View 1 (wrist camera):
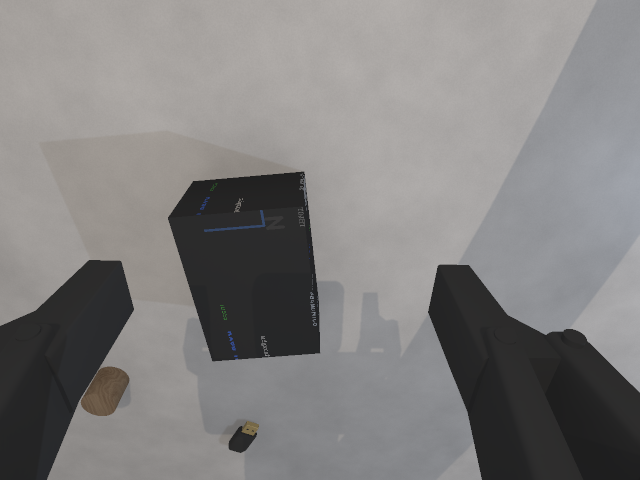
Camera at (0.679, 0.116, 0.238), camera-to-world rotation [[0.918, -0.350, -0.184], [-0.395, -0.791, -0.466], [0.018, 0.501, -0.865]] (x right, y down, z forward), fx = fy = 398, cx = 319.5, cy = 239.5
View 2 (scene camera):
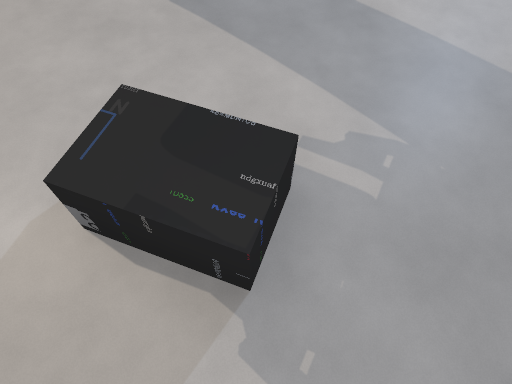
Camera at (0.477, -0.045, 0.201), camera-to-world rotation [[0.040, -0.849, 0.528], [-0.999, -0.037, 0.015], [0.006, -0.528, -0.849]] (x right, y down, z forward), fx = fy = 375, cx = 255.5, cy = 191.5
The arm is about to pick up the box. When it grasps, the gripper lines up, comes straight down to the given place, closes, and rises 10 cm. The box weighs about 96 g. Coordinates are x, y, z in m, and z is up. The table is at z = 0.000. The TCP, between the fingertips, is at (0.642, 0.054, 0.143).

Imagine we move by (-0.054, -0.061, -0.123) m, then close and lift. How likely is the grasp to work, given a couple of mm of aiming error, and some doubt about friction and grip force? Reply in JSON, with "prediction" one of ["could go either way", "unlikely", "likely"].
{"prediction": "likely"}
